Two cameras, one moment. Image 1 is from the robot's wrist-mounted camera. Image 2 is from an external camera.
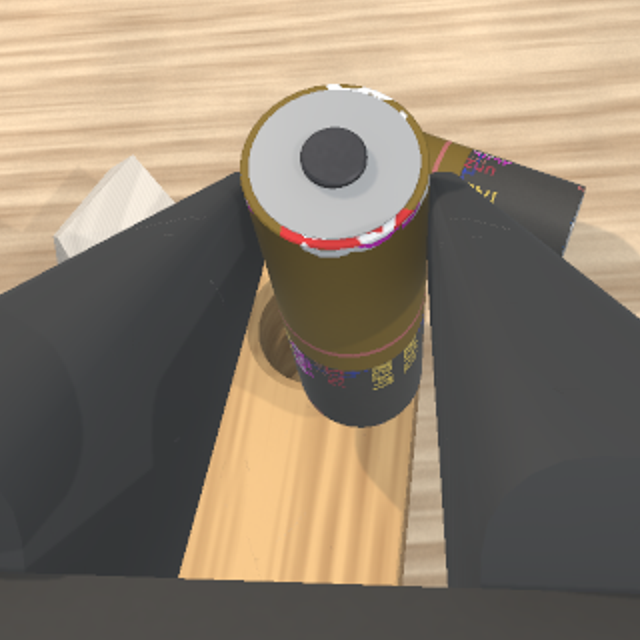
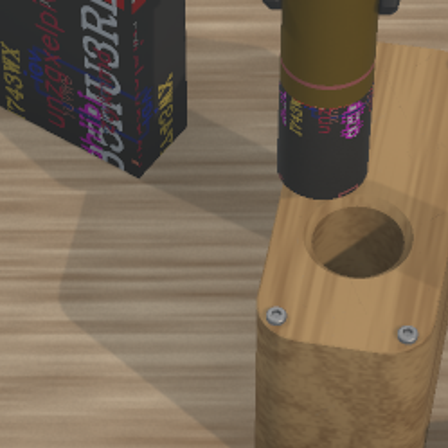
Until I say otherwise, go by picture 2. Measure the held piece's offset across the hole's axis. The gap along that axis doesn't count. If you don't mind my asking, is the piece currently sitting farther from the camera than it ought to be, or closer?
farther
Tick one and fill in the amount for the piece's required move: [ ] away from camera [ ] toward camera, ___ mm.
Toward camera, 11.7 mm
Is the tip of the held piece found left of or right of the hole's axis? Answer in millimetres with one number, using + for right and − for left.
-9.1
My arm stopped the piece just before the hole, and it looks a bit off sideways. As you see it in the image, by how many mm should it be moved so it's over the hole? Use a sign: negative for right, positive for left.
-9.1 mm
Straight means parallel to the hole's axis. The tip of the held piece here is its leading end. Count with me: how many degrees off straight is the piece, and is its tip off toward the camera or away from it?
2 degrees, toward the camera.
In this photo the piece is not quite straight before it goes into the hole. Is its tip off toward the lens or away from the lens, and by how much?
Toward the lens, 2°
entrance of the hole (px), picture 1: (313, 324)
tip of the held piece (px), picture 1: (360, 365)
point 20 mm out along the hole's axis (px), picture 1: (305, 278)
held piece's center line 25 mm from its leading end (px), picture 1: (353, 312)
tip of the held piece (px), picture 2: (322, 167)
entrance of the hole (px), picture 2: (358, 236)
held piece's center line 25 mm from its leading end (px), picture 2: (326, 90)
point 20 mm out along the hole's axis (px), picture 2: (361, 178)
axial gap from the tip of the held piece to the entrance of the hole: 10.0 mm
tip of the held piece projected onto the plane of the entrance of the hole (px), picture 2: (321, 196)
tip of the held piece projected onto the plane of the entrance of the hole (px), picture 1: (362, 385)
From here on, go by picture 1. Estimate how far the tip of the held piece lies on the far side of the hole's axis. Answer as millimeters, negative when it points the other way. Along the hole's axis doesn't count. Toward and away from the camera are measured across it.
-13.0
